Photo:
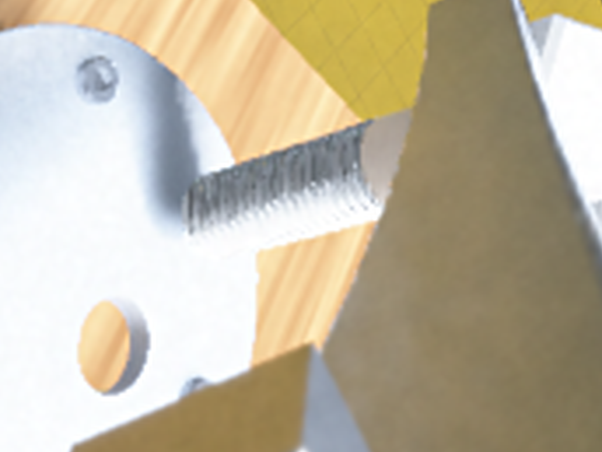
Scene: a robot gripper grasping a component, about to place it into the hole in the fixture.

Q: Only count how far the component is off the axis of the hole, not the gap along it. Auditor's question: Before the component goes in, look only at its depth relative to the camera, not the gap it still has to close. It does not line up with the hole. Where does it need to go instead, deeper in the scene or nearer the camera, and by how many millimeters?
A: Nearer the camera, 12.3 mm
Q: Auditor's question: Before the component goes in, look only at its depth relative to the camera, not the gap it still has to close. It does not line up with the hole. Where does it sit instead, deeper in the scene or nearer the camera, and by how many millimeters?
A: Deeper in the scene, 12.3 mm
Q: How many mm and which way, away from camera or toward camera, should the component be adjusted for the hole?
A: 12.3 mm toward the camera.
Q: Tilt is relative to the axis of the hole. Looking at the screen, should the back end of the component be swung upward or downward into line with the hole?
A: downward
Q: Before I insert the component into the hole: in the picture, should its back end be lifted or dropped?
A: Dropped
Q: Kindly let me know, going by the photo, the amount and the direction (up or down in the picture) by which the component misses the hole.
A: Up, 14.7 mm
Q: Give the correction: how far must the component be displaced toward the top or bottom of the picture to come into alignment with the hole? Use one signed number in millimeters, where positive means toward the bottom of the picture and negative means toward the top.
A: +14.7 mm
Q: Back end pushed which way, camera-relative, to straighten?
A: Away from the camera.
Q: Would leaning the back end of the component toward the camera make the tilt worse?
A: Yes
